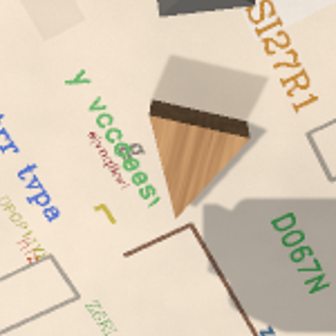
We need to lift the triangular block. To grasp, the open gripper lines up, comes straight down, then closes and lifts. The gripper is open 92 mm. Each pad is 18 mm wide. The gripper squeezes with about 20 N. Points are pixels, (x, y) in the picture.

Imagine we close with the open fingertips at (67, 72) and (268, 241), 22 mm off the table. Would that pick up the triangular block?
No.
